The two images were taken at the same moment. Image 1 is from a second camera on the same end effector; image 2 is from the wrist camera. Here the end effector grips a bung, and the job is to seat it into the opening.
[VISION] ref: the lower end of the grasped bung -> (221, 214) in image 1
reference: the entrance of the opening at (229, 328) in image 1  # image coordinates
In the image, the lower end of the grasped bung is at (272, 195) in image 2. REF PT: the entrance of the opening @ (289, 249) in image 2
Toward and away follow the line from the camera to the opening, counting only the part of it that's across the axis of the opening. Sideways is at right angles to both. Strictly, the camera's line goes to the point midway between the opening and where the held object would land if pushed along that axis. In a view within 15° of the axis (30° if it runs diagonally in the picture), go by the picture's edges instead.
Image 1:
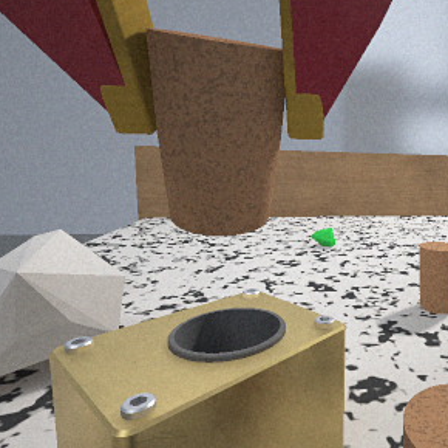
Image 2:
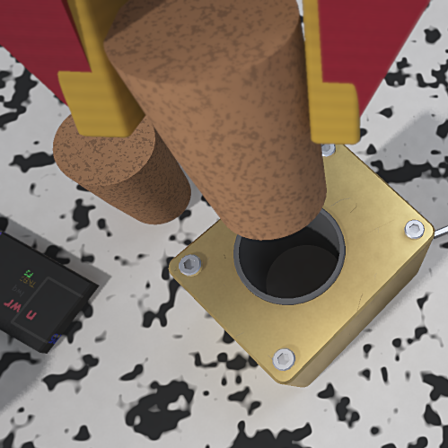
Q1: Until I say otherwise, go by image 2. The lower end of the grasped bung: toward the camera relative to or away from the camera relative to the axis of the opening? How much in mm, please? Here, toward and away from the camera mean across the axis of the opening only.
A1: Away, 3 mm
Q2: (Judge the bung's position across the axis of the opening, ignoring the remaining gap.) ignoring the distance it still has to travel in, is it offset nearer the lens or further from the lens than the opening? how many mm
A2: further from the lens, 3 mm
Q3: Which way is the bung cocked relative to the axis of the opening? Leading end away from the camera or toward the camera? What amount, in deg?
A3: Toward, 17°
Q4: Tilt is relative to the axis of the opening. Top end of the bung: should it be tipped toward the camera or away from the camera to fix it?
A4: toward
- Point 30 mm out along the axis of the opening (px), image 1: (227, 221)
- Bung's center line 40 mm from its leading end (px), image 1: (222, 47)
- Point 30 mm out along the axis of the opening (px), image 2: (271, 211)
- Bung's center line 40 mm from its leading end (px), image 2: (206, 30)
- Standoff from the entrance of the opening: 32 mm
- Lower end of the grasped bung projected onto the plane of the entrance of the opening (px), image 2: (292, 239)
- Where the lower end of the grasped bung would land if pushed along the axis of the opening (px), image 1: (224, 333)
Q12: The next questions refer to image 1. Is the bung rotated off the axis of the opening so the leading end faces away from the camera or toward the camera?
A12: Away
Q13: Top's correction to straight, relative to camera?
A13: 17° away from the camera.
